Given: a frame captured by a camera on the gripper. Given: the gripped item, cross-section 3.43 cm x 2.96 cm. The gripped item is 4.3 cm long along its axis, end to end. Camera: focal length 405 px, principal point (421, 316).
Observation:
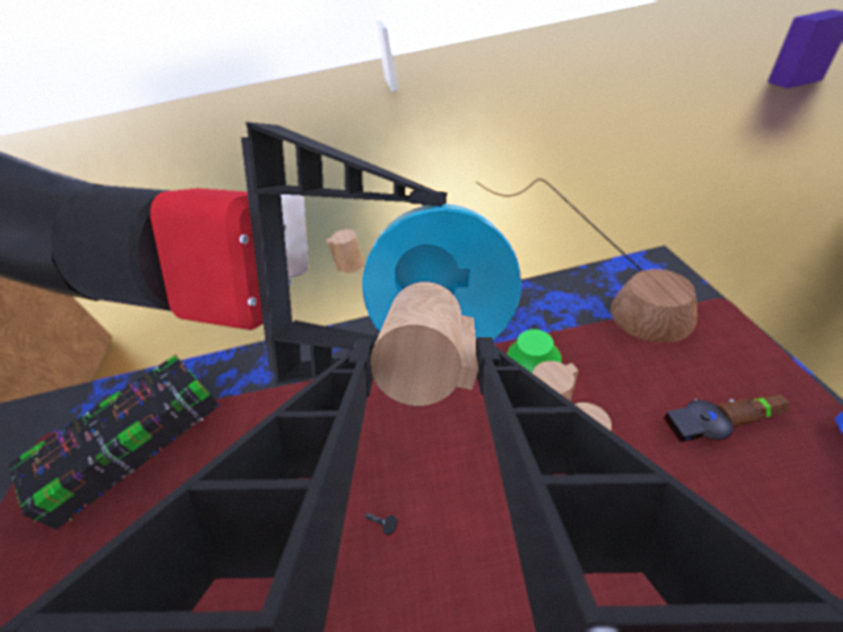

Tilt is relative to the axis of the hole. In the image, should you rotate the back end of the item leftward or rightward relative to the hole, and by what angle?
Rightward, 5°
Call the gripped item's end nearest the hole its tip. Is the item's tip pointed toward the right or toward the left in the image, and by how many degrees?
Toward the right, 5°
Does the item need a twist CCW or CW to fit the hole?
It needs a 9° twist CCW.
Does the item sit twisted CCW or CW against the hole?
It sits twisted 9° CW.
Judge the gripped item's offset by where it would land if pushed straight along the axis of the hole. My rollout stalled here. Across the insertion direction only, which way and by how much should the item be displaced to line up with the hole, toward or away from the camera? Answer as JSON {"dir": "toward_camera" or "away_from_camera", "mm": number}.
{"dir": "toward_camera", "mm": 7.6}
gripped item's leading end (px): (425, 316)
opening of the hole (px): (426, 276)
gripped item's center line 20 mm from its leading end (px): (421, 336)
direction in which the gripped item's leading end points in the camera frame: [0.08, -0.38, 0.92]
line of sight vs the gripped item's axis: 23 deg
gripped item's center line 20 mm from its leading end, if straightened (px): (426, 336)
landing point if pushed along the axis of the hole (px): (425, 291)
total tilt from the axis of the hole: 5 deg
